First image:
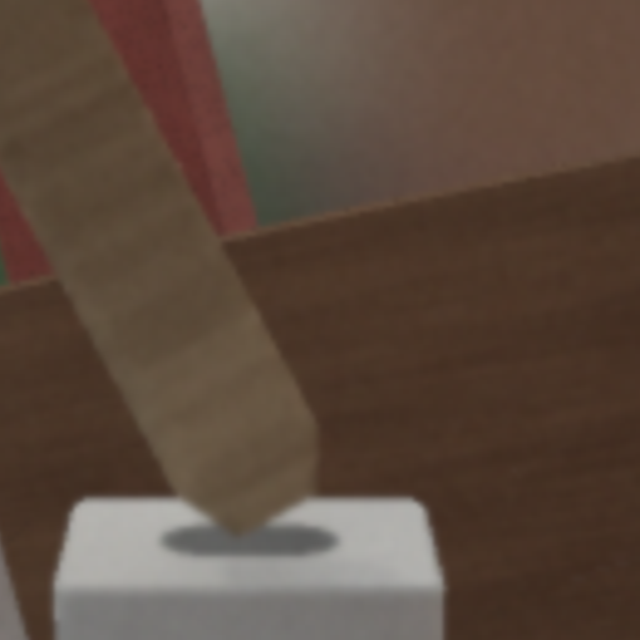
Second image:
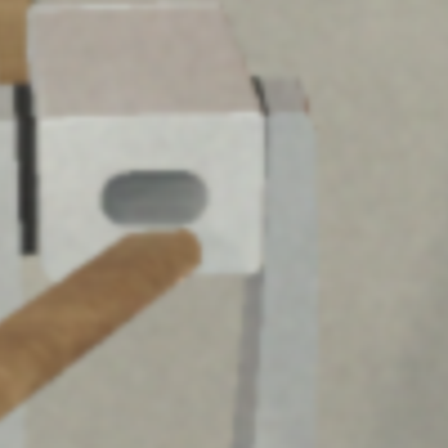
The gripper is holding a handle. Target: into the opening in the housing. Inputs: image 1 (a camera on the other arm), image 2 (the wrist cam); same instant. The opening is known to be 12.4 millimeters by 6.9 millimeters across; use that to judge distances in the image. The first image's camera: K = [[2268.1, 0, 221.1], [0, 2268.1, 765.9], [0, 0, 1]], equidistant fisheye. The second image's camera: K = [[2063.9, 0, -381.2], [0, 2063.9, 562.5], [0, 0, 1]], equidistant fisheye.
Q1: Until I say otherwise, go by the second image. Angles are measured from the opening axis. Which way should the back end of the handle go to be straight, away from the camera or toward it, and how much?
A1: Away from the camera, 14 degrees.

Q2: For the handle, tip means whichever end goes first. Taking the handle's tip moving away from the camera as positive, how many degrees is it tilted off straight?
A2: 14°

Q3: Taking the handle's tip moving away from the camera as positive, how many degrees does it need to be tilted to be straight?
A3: -14°

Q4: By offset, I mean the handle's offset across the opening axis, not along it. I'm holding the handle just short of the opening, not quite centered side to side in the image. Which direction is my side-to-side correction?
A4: Leftward.

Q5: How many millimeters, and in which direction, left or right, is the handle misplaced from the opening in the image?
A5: 1 mm, right

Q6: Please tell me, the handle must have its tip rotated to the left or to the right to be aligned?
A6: To the left.

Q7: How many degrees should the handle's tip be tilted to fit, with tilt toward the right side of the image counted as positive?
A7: -26°

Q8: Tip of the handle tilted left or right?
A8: Right

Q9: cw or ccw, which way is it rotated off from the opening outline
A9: ccw

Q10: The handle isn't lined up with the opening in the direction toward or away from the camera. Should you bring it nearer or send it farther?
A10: Nearer

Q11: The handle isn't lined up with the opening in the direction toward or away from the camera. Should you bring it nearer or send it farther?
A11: Nearer

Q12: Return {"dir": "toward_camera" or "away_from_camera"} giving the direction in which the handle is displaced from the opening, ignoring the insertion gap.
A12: {"dir": "away_from_camera"}
